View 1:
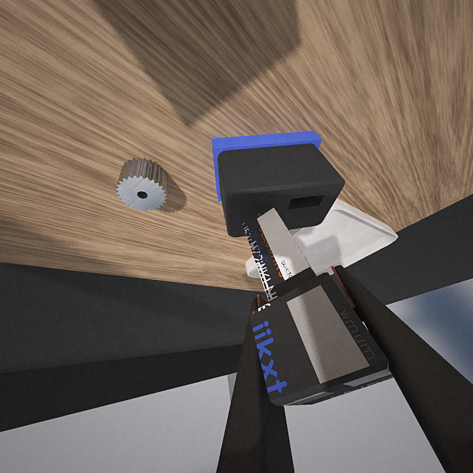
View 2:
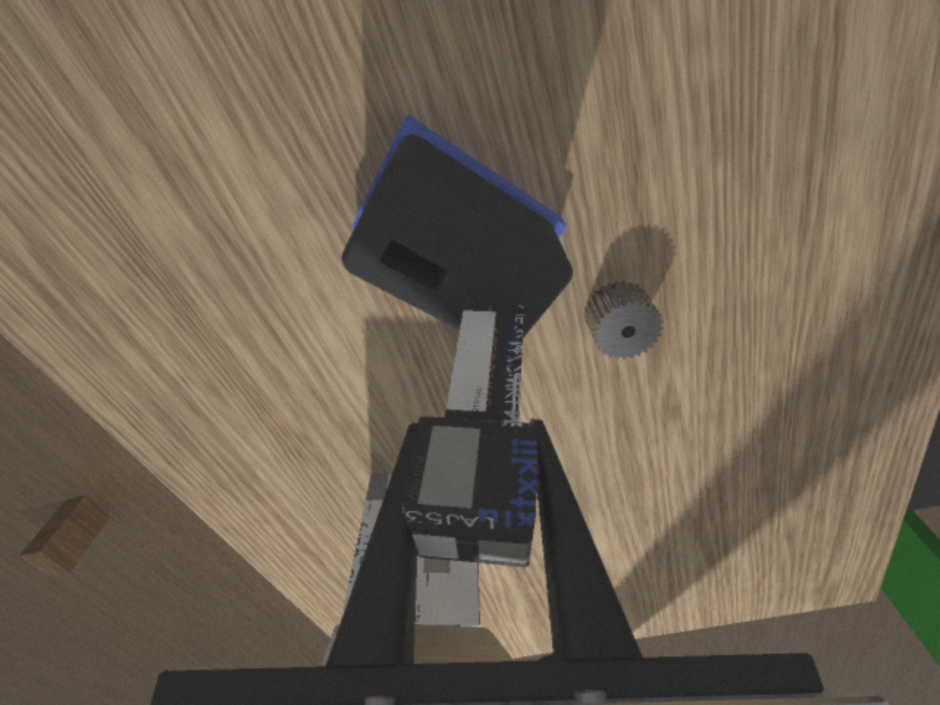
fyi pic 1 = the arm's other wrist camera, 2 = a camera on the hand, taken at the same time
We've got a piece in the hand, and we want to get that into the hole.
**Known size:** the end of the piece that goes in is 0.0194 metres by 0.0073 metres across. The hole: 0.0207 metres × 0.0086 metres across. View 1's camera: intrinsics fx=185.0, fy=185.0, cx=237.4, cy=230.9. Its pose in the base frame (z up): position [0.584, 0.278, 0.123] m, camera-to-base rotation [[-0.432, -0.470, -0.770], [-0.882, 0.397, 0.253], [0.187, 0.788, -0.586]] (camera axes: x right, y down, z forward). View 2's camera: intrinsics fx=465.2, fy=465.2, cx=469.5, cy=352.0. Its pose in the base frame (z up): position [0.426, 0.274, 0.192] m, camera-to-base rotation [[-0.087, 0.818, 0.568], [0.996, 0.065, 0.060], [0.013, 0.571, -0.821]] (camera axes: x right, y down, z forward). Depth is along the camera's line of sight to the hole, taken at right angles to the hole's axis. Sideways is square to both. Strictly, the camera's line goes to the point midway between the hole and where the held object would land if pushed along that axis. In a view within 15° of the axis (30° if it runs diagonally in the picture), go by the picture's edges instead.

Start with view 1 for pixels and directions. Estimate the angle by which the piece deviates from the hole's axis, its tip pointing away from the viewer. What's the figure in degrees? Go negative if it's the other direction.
+12
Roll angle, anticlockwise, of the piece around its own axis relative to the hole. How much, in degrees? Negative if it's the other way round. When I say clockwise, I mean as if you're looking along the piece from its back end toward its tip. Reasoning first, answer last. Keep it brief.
Across its tip, its midline runs from [245, 228] to [274, 208]
Matched to the hole, that would run from [243, 220] to [276, 216]
So it's rolled about 34° anticlockwise
So: +34
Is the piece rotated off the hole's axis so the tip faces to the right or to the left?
Left
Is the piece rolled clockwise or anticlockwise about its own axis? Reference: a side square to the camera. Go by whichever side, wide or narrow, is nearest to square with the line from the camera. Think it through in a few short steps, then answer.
Across its tip, its midline runs from [245, 228] to [274, 208]
Square to the camera, that would run from [244, 226] to [276, 211]
So it's rolled about 11° anticlockwise
So: Anticlockwise
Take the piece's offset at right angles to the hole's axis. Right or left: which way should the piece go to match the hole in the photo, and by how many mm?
Right, 26.8 mm
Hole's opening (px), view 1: [305, 202]
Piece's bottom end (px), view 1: [259, 218]
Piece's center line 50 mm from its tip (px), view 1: [298, 300]
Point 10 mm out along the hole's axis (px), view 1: [312, 215]
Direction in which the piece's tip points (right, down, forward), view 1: [-0.19, -0.63, 0.75]
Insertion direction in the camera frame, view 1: [-0.19, -0.79, 0.59]
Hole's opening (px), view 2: [414, 266]
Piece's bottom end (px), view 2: [494, 313]
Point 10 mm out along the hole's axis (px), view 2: [411, 280]
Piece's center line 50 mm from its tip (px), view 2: [480, 442]
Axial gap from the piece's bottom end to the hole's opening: 6.0 mm
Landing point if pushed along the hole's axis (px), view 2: [493, 305]
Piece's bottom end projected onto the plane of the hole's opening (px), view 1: [257, 210]
